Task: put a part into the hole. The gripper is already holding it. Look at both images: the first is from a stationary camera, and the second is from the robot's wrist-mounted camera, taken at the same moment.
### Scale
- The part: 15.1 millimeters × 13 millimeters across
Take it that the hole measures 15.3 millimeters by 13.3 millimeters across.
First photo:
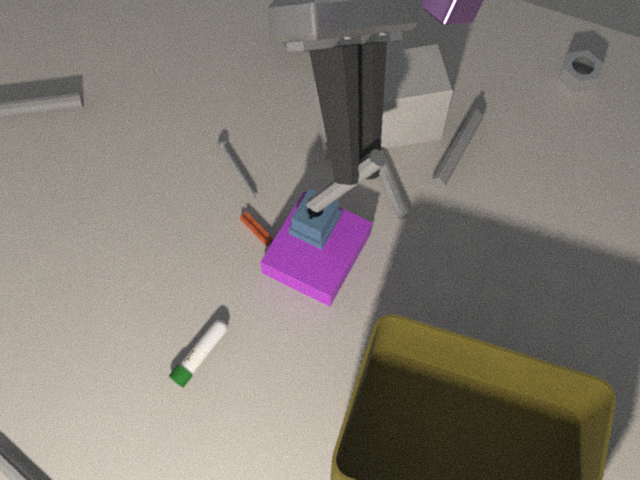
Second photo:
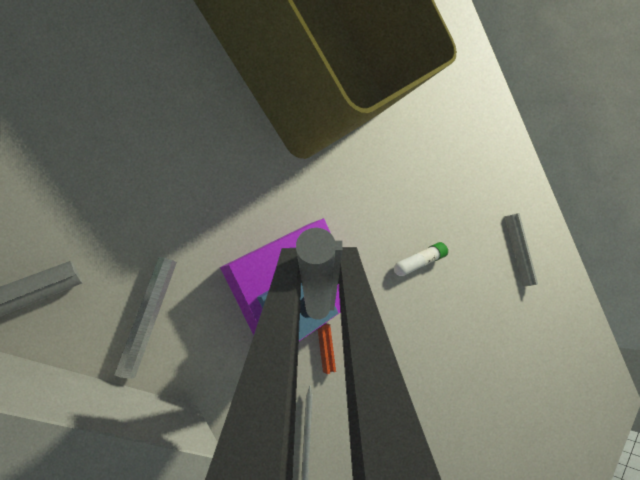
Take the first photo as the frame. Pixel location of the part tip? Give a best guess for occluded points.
(315, 204)

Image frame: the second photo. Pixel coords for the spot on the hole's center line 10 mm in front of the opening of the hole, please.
(317, 307)

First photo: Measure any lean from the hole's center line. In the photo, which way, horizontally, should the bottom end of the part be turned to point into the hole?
Right

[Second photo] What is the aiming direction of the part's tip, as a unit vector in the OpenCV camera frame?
[0.00, 0.43, 0.90]

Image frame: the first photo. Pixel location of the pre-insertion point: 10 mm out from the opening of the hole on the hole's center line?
(315, 203)

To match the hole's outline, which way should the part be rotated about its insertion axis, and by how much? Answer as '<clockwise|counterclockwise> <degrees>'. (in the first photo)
counterclockwise 32

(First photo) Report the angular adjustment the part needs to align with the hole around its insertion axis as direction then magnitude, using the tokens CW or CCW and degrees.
CCW 32

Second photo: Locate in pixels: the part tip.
(318, 307)

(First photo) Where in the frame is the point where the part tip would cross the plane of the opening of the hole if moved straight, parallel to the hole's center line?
(315, 210)

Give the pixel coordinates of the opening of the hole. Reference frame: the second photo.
(309, 306)

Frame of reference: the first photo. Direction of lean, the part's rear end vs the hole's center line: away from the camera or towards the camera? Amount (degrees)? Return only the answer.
0°

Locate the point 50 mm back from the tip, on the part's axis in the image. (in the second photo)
(316, 276)

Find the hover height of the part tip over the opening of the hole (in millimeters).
10 mm

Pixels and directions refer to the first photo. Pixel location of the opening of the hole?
(315, 210)

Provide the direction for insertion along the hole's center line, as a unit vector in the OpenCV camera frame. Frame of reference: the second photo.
[-0.49, 0.12, 0.86]

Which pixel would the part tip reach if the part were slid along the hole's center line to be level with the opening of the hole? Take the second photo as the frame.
(309, 306)

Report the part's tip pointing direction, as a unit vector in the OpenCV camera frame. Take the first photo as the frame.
[-0.56, 0.37, 0.75]

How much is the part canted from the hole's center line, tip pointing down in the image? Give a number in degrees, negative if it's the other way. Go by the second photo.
14

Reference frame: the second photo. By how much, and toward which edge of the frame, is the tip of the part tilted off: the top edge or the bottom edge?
14° toward the bottom edge
